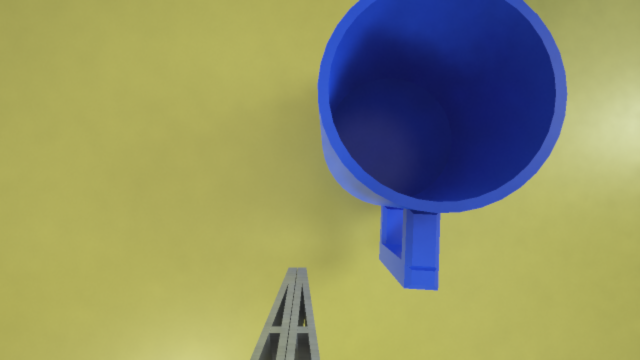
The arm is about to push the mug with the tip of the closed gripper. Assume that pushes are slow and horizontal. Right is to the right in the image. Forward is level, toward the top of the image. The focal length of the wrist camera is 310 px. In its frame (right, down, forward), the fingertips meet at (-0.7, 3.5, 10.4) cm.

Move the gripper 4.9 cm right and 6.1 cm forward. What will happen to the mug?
It slides along with almost no turn.
